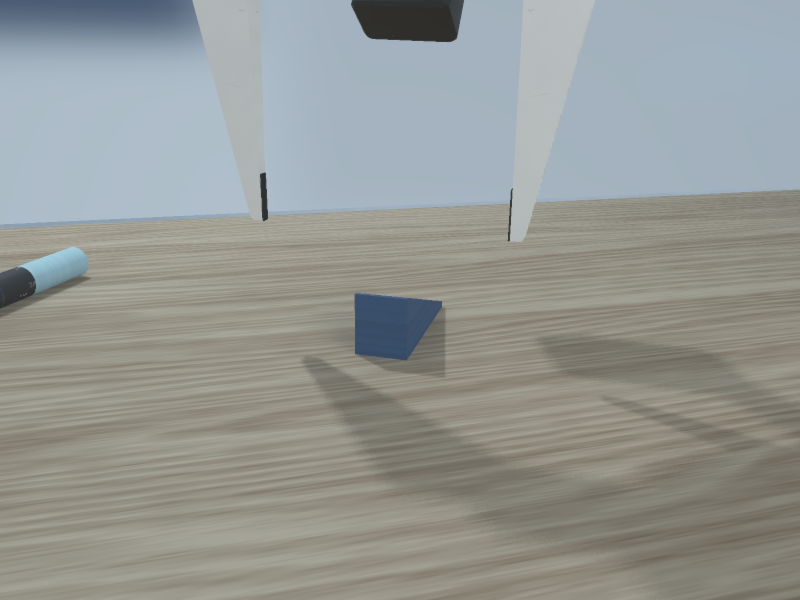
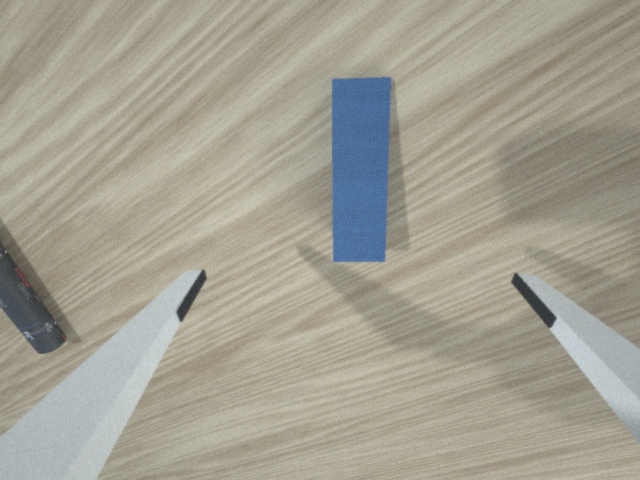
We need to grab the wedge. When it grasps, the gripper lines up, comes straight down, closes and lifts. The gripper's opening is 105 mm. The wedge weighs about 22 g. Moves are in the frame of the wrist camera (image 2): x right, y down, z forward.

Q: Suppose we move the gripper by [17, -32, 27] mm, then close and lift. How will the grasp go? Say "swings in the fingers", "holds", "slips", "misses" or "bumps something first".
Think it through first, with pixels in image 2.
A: Open fingertips: [269, 193] and [511, 194]
Their height above the table: 12 mm
Way in: clear.
The fingers overlap it by 8 mm from their tips.
Width at the pads: 22 mm
Once gripped, the pads press on it head-on.
Weight: about 22 g
Center of mass: [358, 192], 1 mm horizontally from the middle of where it's gripped
The pads can hold that.
Answer: holds

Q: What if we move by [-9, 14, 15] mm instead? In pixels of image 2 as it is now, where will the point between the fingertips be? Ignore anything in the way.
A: [328, 306]
